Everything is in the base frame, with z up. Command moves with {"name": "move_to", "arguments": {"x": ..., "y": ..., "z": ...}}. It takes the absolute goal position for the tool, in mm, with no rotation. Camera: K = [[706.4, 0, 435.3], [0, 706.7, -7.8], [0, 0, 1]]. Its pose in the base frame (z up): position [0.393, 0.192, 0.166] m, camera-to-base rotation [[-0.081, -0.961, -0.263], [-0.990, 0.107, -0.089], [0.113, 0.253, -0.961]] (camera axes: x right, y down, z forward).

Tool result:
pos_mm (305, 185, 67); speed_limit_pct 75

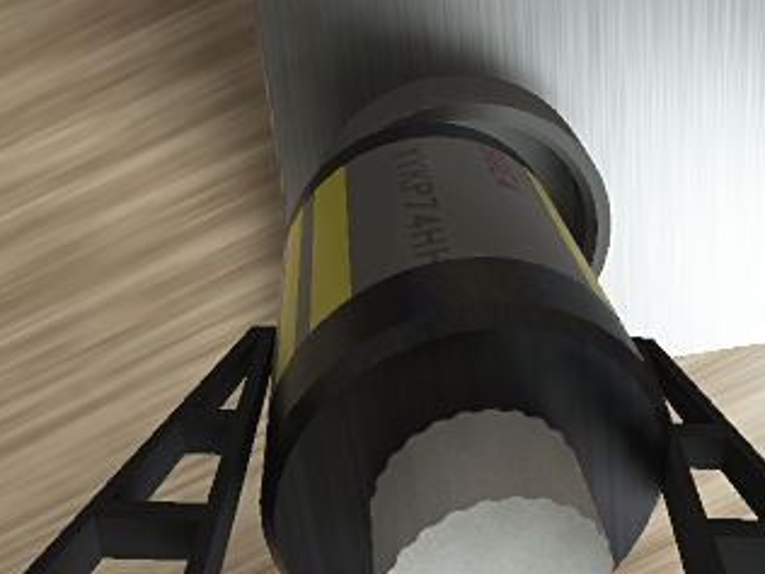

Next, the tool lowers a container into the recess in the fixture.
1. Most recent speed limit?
75%
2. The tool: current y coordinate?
185 mm
